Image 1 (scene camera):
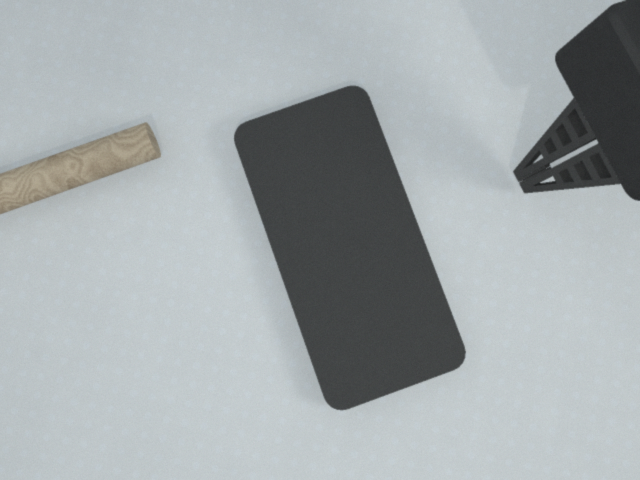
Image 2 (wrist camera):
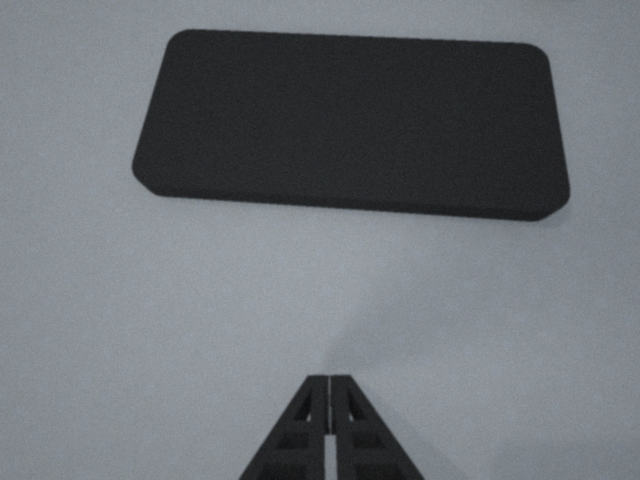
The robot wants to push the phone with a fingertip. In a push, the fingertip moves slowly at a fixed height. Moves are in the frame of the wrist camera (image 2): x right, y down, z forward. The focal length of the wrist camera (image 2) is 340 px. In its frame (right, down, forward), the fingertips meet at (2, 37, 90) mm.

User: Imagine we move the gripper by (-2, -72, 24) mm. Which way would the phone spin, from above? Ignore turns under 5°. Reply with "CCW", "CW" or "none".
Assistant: CW

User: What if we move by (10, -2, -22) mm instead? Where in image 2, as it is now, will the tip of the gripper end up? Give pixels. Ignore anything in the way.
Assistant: (382, 418)

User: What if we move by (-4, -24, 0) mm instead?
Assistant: (315, 290)

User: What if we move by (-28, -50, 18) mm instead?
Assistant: (237, 199)
